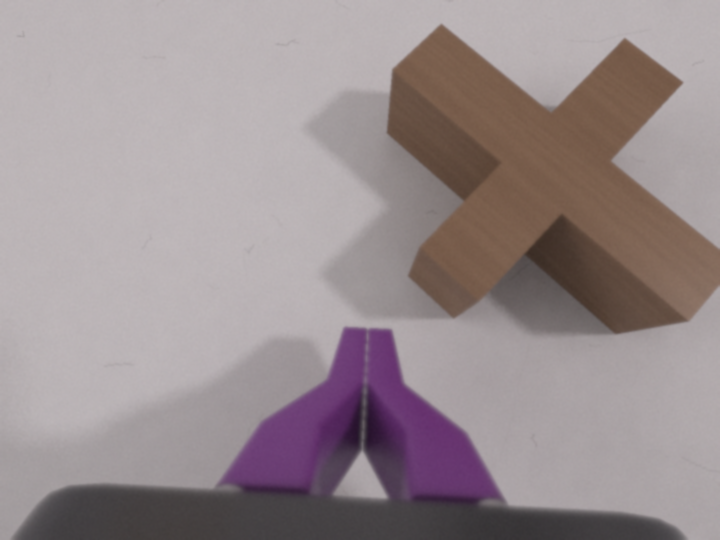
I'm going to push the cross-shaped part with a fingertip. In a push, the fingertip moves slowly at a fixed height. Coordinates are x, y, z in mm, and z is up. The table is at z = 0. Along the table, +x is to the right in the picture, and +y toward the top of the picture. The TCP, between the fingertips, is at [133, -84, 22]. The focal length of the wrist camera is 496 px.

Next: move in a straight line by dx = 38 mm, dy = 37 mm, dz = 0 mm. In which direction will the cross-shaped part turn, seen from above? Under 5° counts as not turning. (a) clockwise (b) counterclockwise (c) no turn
c
